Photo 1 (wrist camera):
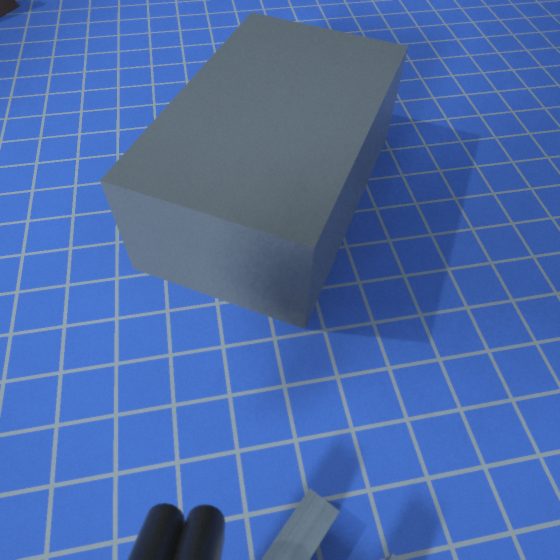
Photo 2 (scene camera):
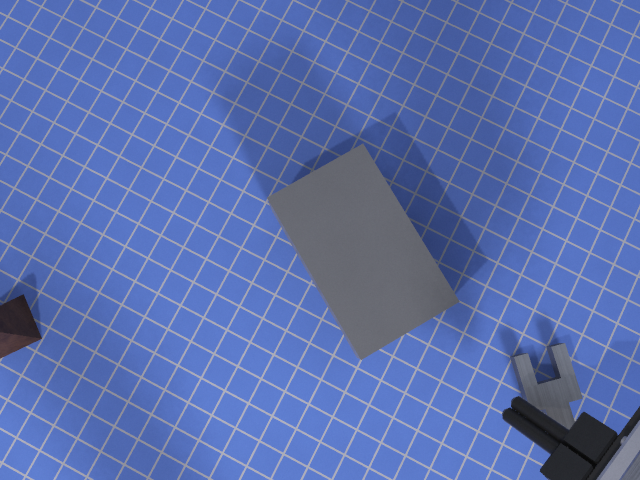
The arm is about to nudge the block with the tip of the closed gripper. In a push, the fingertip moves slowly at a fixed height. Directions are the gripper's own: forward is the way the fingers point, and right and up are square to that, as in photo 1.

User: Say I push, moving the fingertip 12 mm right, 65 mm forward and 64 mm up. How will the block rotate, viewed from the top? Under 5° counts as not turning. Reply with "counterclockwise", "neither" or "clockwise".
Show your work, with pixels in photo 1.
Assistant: The push goes from (187, 522) to (265, 203).
In photo 1, it goes mostly up.
The center of mass is at (275, 153). Projected to the push's height, it's at (275, 145).
The push's line passes through the center of mass.
Pushing up, through the center of mass, slides it with almost no turn.
Answer: neither

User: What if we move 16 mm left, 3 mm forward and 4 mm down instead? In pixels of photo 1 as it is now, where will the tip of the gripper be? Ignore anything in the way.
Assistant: (116, 528)

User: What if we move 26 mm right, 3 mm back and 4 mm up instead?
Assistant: (315, 520)
